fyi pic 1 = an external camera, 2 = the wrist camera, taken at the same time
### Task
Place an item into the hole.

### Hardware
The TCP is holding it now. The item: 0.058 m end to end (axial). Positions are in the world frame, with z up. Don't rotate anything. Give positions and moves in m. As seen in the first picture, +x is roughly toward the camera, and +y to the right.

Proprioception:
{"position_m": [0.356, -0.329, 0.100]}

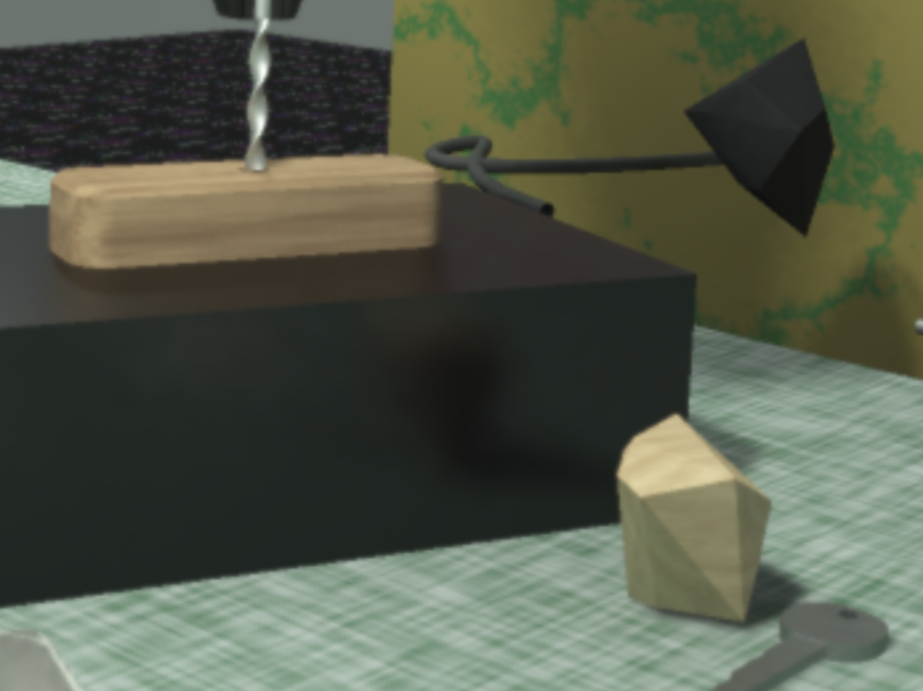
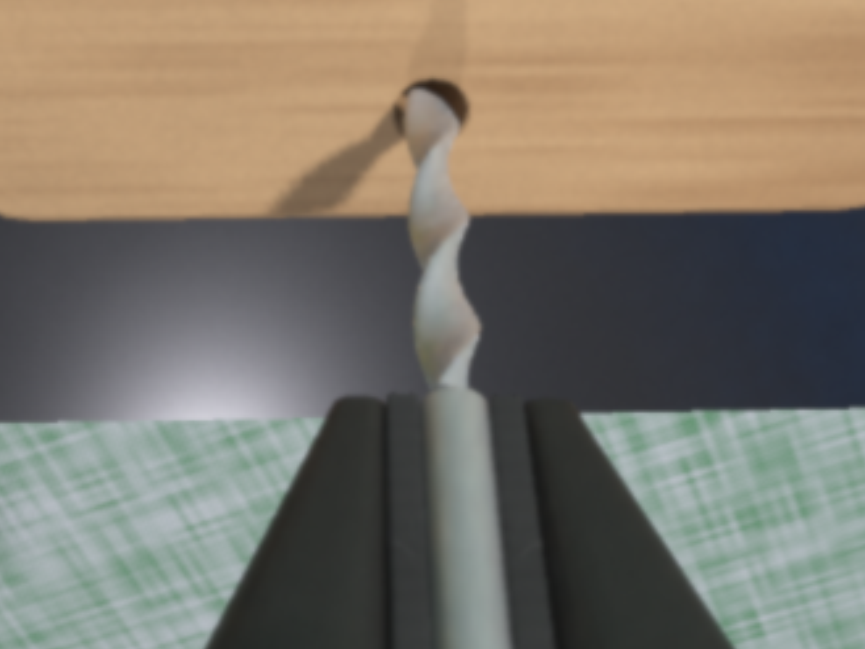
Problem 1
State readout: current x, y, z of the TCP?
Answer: [0.356, -0.329, 0.100]
